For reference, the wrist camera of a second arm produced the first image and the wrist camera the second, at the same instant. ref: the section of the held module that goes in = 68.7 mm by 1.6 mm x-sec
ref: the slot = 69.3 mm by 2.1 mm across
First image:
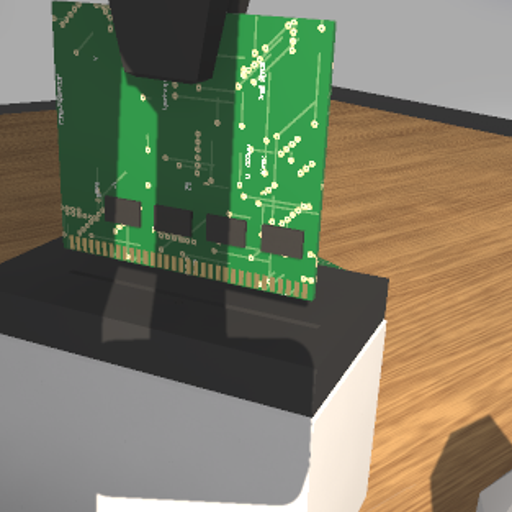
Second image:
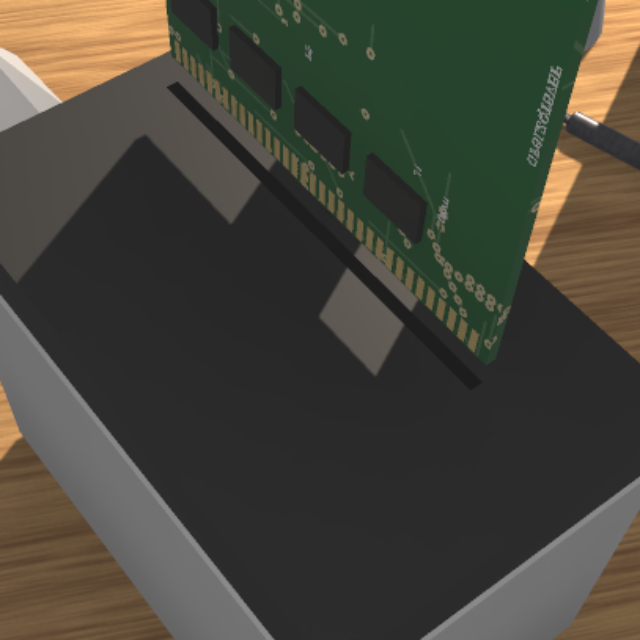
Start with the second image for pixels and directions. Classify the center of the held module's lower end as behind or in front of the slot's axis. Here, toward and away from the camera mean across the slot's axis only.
In front
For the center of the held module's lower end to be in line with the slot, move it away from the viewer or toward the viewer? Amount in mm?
1 mm away
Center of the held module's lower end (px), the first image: x=181, y=272
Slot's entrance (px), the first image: x=186, y=297
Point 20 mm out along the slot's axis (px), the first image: x=187, y=219
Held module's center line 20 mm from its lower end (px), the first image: x=182, y=192
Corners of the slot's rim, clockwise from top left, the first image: x=70, y=273, x=75, y=270, x=316, y=324, x=313, y=327
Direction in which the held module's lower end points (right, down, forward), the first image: [-0.04, 0.93, 0.37]
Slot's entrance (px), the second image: x=310, y=221
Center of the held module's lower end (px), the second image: x=318, y=194
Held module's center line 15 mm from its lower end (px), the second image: x=322, y=106
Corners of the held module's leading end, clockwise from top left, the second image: x=176, y=61, x=185, y=57, x=488, y=352, x=478, y=359
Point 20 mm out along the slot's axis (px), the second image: x=314, y=109
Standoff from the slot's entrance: 6 mm
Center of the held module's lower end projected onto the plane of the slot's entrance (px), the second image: x=317, y=227
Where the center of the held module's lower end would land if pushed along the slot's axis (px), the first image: x=181, y=296
